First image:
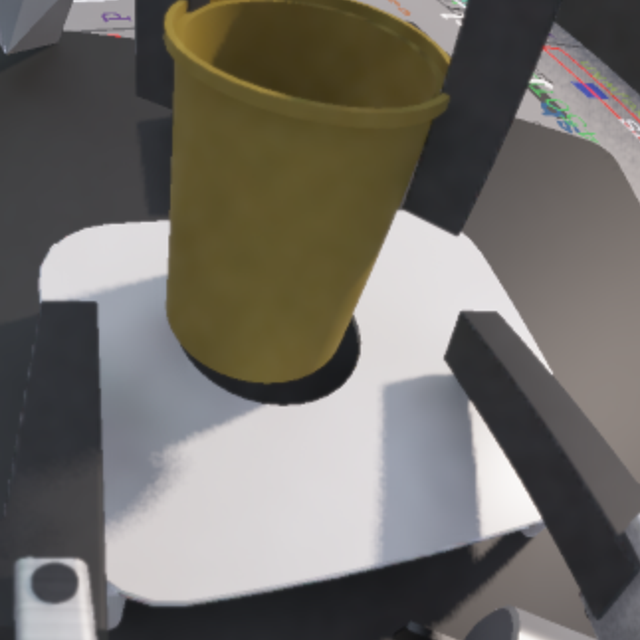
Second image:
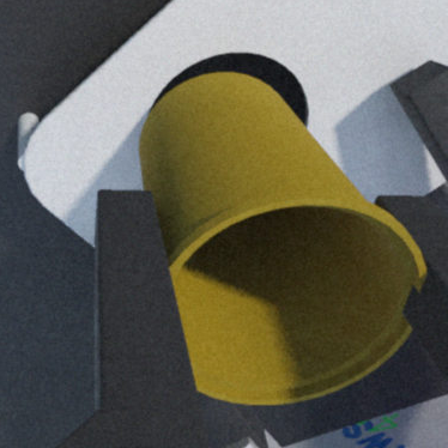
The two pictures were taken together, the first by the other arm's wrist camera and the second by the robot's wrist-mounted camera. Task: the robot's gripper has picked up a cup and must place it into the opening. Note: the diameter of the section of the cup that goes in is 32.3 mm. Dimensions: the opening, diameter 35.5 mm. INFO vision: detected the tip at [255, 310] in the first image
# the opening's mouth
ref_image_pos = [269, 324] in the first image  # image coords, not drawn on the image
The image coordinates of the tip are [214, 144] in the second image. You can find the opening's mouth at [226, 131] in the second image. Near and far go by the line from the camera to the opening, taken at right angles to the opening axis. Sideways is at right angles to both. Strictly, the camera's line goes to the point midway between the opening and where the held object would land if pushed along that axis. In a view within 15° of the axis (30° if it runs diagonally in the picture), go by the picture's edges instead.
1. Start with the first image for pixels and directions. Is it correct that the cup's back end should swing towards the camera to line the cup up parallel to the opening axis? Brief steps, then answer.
If it were straight, the cup would be seen about 43° from end-on
It's seen about 45° from end-on
Its back end leans 45 - 43 = 2° away from the camera, so its tip points towards the camera
Answer: Yes
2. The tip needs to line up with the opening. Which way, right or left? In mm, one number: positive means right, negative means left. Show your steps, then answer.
Tip at [255, 310], opening at [269, 324]
Gap along the axis ≈ 3.0 mm
Pushed straight in, it lands at [251, 321]
Its miss has a component of 17.5 px left
Scale that way ≈ 5.45 px/mm
Offset = 17.5 / 5.45 = 3.2 mm
Answer: +3.2
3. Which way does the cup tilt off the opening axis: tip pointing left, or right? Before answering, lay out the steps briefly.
Tip at [255, 310]
50 mm back along its center line: [310, 54]
If it were straight, that would be at [324, 62]
The difference has a component of 15.5 px left
At about 7.51 px/mm, that's 15.5 / 7.51 = 2.1 mm
Its back end leans asin(2.1 / 50) = 2° that way, so its tip points right
Answer: Right
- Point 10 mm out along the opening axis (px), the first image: [282, 286]
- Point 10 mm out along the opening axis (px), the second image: [238, 154]
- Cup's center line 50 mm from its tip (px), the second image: [281, 300]
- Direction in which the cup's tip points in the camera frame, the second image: [-0.01, -0.55, 0.84]
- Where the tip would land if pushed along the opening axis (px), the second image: [211, 137]
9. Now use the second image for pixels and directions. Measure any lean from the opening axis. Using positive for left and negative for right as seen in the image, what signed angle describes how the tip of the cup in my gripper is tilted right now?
-2°
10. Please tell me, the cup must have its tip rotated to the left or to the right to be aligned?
To the left.
